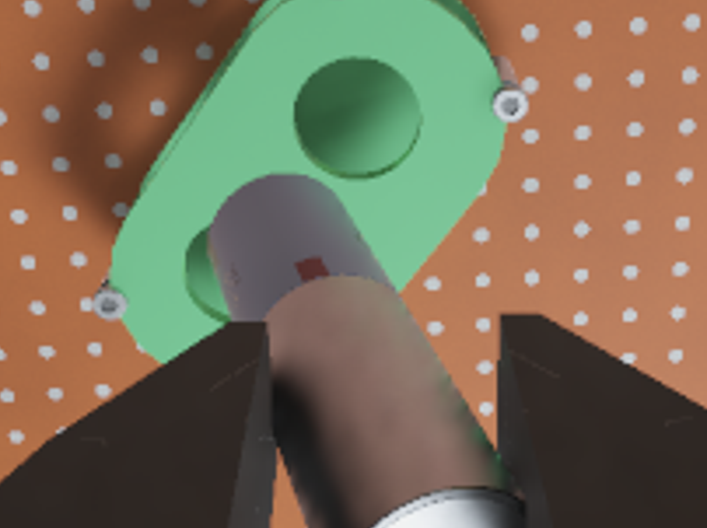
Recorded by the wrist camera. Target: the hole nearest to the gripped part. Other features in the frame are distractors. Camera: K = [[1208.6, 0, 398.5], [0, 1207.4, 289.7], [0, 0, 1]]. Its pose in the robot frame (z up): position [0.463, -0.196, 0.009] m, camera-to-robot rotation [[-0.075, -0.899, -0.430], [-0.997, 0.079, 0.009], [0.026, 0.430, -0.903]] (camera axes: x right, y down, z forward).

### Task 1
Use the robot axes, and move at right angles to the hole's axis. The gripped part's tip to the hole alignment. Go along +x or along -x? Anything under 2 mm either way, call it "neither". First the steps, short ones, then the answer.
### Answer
Move right ≈ 9.2 mm, along [-0.19, -0.98, 0.00]
Move farther from the camera ≈ -4.3 mm, along [-0.98, 0.19, 0.00]
x: 9.2 × -0.19 + -4.3 × -0.98 = 2.5 mm
So: +x

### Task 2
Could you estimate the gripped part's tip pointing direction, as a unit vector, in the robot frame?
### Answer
[0.08, 0.26, -0.96]

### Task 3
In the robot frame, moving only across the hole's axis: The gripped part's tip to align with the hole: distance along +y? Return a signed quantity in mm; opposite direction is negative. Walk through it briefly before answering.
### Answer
Move right ≈ 9.2 mm, along [-0.19, -0.98, 0.00]
Move farther from the camera ≈ -4.3 mm, along [-0.98, 0.19, 0.00]
y: 9.2 × -0.98 + -4.3 × 0.19 = -9.8 mm
So: -9.8

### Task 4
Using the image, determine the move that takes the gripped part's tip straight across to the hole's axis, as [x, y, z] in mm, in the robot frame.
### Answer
[2.5, -9.9, 0.0]

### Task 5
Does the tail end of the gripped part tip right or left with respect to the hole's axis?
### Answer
Right

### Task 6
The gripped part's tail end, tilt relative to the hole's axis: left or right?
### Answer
Right

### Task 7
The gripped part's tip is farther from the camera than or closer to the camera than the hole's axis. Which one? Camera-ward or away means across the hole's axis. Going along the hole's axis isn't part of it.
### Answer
Farther

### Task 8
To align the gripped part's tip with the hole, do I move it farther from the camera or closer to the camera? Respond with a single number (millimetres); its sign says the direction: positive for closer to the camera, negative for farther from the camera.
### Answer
+4.3
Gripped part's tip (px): [279, 238]
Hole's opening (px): [356, 120]
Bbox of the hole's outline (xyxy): [292, 56, 421, 180]
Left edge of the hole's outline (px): [292, 113]
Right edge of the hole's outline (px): [420, 126]
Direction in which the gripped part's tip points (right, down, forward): [-0.29, -0.47, 0.84]
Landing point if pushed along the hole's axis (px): [295, 140]
